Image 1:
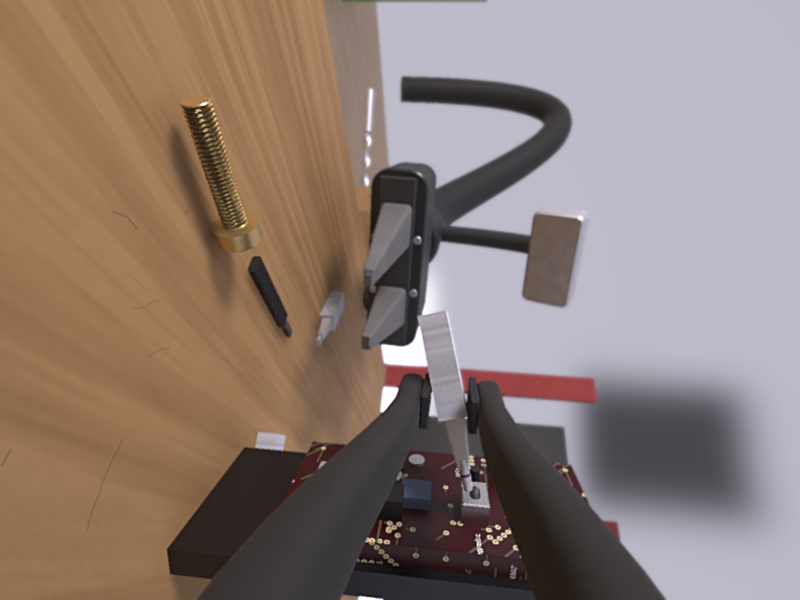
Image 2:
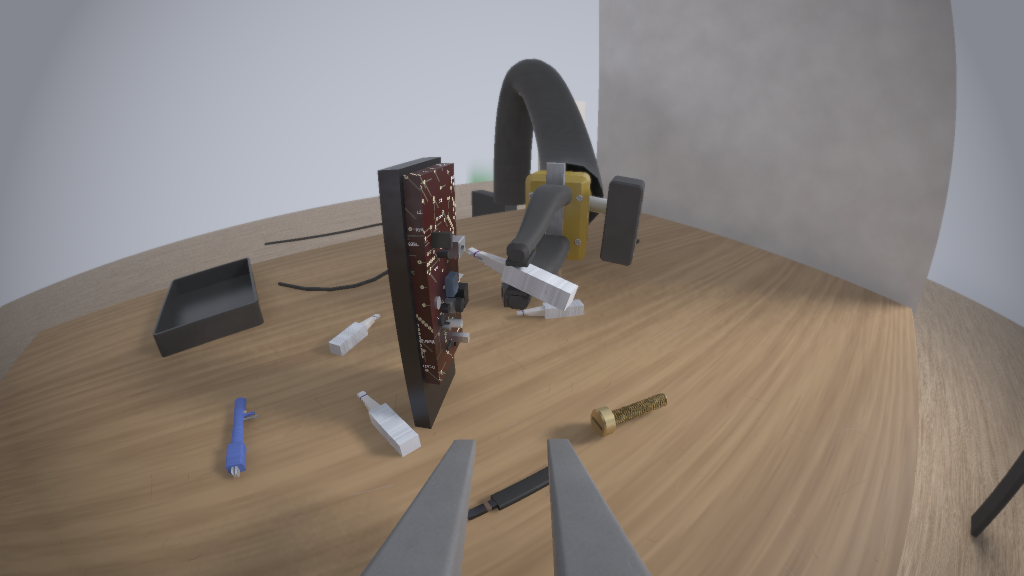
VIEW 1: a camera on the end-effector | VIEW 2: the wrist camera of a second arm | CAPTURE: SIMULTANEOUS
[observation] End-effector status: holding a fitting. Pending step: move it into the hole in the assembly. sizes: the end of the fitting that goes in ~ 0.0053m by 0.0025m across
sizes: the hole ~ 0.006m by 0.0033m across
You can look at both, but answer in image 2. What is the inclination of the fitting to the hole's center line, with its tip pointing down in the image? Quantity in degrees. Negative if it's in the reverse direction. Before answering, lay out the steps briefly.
Tip at [469, 250]
50 mm back along its center line: [564, 295]
If it were straight, that would be at [575, 255]
The difference has a component of 38.7 px down in the image
At about 2.24 px/mm, that's 38.7 / 2.24 = 17.3 mm
Its tail end leans asin(17.3 / 50) = 20° that way, so its tip points up in the image
Final answer: -20

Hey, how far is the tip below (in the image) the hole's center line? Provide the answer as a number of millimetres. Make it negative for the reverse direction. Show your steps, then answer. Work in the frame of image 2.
Tip at [469, 250], hole at [462, 246]
Gap along the axis ≈ 2.8 mm
Pushed straight in, it lands at [463, 250]
Its miss has a component of 3.2 px down in the image
Scale that way ≈ 2.11 px/mm
Offset = 3.2 / 2.11 = 1.5 mm
Final answer: +1.5

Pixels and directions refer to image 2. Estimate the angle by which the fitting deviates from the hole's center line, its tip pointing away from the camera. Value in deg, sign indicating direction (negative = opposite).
+13

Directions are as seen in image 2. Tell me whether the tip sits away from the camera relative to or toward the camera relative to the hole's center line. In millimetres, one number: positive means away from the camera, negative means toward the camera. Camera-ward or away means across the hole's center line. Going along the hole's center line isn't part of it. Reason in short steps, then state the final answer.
Image 2: tip at [469, 250], hole at [462, 246]
Image 1: tip at [468, 488], hole at [474, 492]
Let g be the gap along the axis, d the offset away from image 2's camera, and s the offset downward in image 2
s ≈ 1.5 mm
In image 2 it looks 3.4 mm out along the axis: 0.97 g + 0.26 d = 3.4
In image 1 it looks 0.8 mm out along the axis: 0.78 g - 0.61 d + 0.12 s = 0.8
Solving: g = 2.8 mm, d = 2.6 mm
Final answer: +2.6

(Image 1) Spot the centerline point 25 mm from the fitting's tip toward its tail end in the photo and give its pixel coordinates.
[451, 404]

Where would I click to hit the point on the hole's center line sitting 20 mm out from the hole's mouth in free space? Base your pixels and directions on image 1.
[480, 434]

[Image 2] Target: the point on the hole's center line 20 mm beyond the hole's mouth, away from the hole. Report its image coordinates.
[504, 248]

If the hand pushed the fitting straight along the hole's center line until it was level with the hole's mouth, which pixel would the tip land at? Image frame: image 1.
[467, 496]

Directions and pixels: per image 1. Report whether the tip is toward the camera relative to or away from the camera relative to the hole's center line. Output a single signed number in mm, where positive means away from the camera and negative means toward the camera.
-2.2

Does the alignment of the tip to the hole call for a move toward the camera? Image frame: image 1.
No
